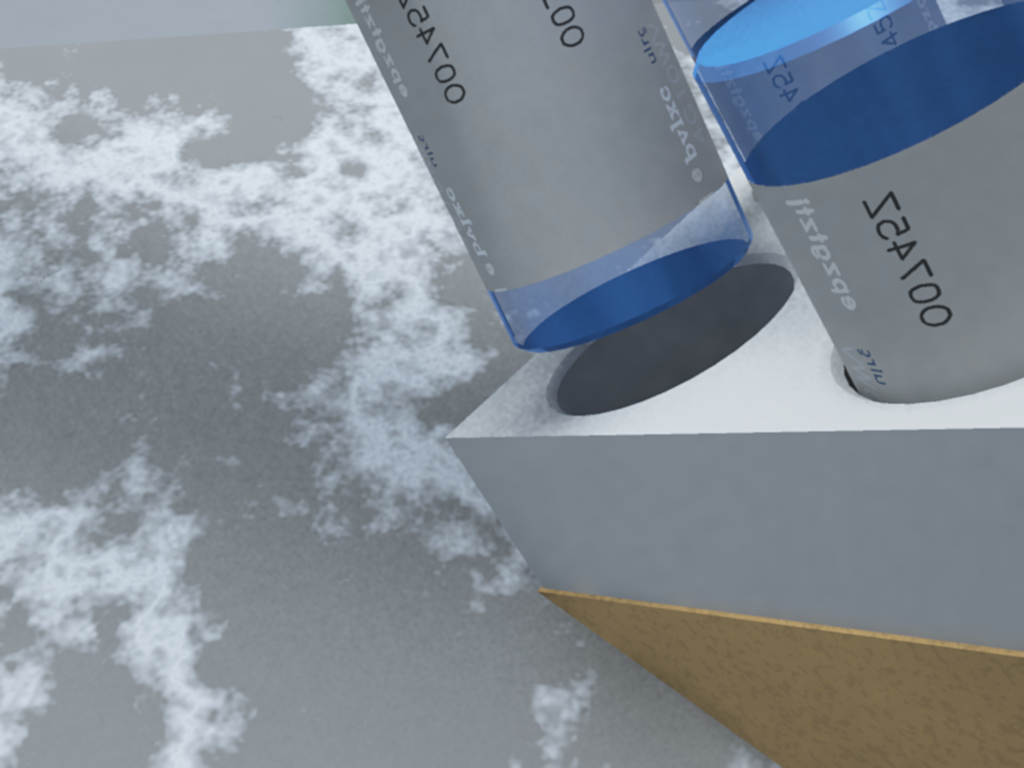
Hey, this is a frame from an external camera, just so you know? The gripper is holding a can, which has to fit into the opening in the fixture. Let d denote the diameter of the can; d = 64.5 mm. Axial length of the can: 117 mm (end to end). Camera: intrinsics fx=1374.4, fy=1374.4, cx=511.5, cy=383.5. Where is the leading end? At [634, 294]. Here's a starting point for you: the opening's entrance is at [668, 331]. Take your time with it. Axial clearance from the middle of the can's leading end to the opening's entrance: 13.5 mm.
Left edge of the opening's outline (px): [553, 396]
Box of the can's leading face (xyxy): [523, 238, 748, 352]
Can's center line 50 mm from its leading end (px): [548, 107]
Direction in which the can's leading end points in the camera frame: [0.43, 0.87, 0.23]
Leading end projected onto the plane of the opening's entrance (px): [659, 338]
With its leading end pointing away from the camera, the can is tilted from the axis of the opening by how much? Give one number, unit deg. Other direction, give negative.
-6
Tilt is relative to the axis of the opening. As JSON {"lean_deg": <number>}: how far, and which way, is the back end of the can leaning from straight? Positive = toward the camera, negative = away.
{"lean_deg": -6}
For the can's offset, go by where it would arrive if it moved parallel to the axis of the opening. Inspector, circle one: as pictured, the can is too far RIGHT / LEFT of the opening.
Left
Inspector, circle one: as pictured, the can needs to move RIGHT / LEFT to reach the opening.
Right
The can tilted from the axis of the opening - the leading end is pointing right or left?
Left
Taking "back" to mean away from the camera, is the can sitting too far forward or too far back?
too far forward
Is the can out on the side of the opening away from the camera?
No
